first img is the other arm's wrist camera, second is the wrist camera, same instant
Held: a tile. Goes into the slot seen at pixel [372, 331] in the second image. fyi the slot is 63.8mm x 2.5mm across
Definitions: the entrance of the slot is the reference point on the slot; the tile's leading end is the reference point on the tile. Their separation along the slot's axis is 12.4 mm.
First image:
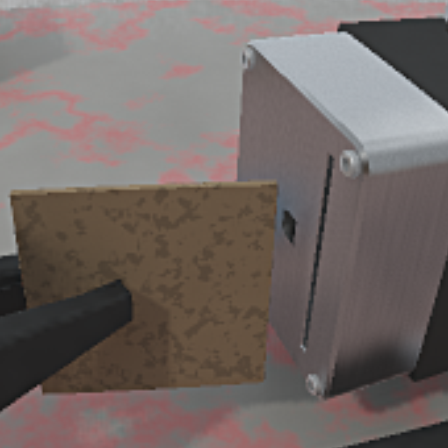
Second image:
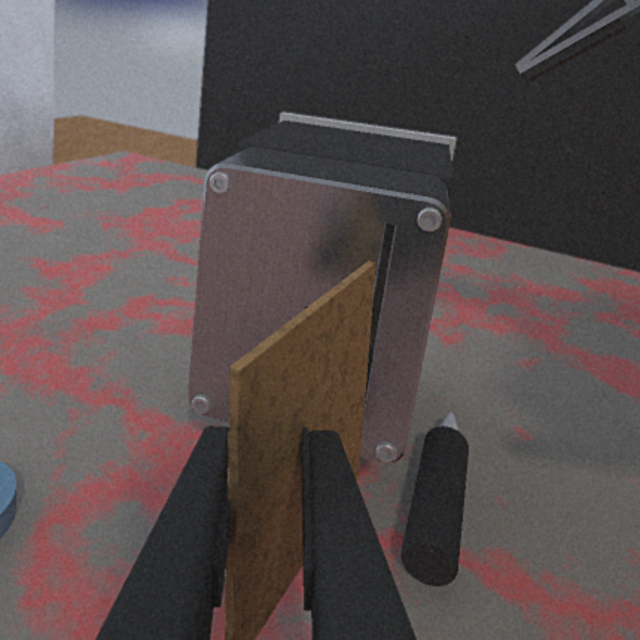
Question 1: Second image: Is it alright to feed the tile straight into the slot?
No. Tilt the tile's rear end 15.3 degrees to the right, pivoting on its leading end. Turn it 4.6 degrees clockwise, as seen from its rear end. Move the tile 6.5 mm toward the viewer. Then slide it straight in.
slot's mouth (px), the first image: (315, 261)
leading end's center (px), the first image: (269, 290)
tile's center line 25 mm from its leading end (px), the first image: (172, 295)
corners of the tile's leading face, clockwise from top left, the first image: (276, 182), (278, 187), (264, 380), (263, 375)
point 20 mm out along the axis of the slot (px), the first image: (244, 278)
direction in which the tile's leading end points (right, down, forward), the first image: [0.98, -0.04, 0.19]
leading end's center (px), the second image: (363, 373)
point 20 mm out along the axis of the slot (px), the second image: (364, 367)
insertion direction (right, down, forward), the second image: [0.25, -0.23, 0.94]
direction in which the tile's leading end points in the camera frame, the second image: [0.49, -0.18, 0.85]
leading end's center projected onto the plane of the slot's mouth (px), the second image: (368, 351)
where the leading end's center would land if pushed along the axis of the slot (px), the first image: (312, 280)

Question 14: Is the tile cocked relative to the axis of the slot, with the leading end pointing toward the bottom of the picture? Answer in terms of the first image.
yes

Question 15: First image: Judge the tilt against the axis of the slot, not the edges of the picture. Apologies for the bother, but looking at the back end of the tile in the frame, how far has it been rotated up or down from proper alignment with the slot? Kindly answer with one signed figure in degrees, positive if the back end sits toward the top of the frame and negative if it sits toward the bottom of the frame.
+10.5°
